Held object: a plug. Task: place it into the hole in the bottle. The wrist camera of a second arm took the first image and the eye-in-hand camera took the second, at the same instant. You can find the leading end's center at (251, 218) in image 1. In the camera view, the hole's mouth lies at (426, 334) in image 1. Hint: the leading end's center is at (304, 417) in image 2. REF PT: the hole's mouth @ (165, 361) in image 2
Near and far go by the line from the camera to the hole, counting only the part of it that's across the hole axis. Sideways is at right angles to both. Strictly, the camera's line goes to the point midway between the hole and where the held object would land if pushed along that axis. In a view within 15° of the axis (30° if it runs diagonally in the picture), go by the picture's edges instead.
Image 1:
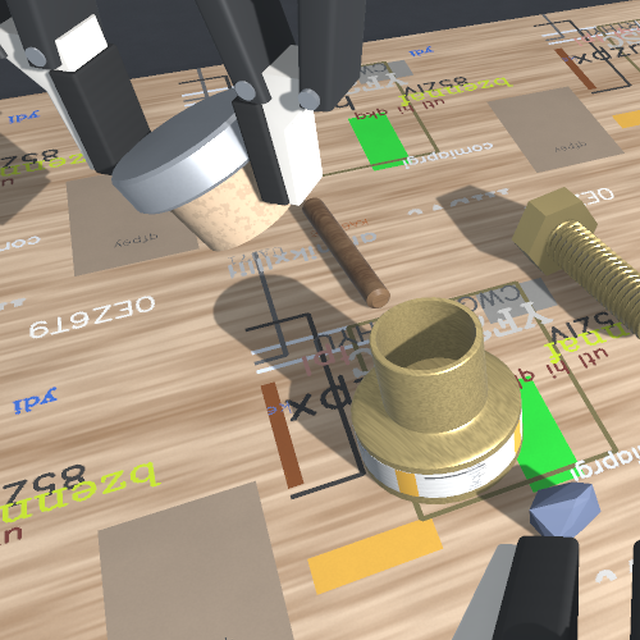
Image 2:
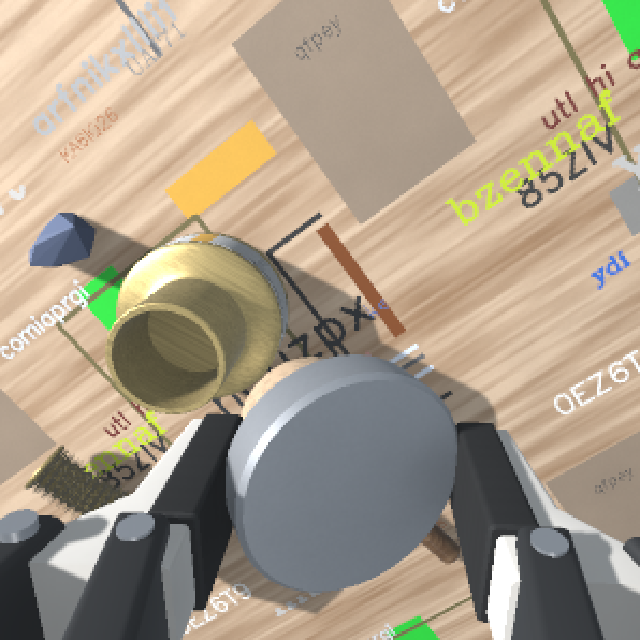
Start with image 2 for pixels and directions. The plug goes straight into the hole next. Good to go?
No. Tilt the plug's rear end 22° left and 15° away from the camera, pivoting on its leading end. Shift the plug 0.0355 m left and 0.0259 m away from the camera. Then guide it straight in.
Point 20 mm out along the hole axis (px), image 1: (418, 284)
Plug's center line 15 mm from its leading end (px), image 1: (213, 173)
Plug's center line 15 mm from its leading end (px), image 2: (331, 452)
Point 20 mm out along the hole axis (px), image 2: (136, 393)
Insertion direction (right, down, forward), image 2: [0.02, -0.32, 0.95]
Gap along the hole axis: 0.0383 m
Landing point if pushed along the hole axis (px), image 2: (319, 349)
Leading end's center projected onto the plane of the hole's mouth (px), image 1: (285, 319)
